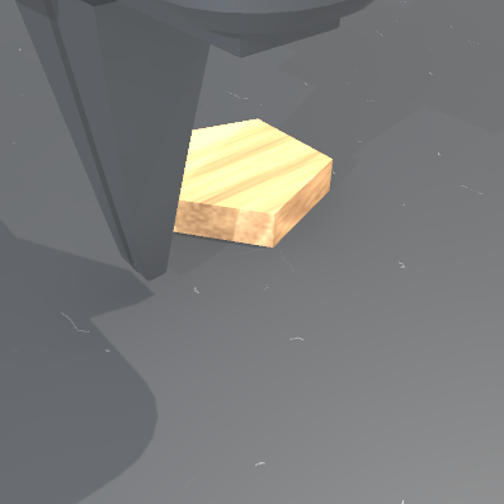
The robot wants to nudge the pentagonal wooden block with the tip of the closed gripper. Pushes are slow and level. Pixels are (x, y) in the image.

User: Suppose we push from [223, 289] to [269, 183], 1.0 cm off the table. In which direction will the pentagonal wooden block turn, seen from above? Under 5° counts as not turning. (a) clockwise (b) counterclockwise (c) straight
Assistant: b
